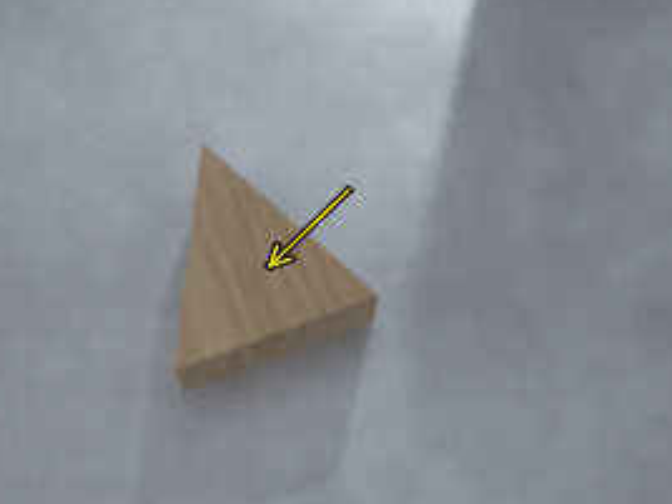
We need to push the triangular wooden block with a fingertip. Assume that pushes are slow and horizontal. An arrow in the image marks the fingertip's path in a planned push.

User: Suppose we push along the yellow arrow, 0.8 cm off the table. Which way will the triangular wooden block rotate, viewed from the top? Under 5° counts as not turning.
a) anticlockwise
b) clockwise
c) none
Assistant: c
